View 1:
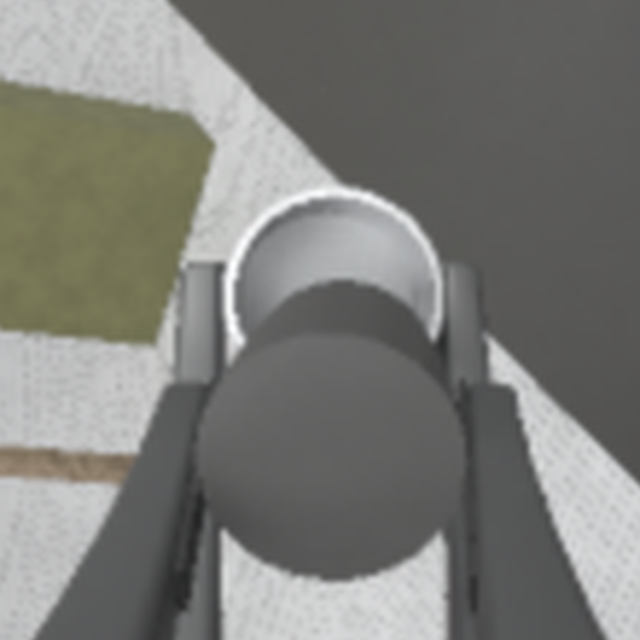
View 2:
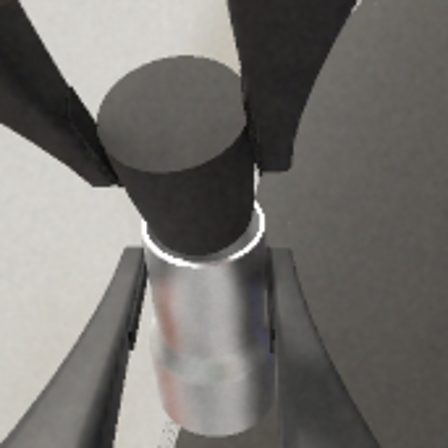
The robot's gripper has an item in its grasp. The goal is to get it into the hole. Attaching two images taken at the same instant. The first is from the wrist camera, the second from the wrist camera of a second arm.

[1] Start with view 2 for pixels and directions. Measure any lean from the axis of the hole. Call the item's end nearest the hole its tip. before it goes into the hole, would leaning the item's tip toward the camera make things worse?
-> no

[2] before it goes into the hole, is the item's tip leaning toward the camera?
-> no

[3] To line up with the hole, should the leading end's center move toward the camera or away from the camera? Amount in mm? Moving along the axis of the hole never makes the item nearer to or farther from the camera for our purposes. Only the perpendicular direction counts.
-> 10.7 mm away
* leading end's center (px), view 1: [343, 367]
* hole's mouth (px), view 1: [334, 296]
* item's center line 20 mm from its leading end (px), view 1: [337, 413]
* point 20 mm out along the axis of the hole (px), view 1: [340, 294]
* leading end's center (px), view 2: [200, 210]
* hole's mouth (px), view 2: [203, 222]
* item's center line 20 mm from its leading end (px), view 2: [186, 161]
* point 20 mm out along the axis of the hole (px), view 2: [198, 164]
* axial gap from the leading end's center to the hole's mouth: 13.4 mm
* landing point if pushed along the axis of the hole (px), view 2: [203, 248]
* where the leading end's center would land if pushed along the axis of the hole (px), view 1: [339, 364]

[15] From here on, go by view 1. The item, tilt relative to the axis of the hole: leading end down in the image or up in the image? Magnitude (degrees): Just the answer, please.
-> 16.3 degrees up

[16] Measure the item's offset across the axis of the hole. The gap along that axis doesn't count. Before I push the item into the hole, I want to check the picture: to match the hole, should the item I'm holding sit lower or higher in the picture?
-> higher

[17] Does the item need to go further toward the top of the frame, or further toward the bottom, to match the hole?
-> Further toward the top
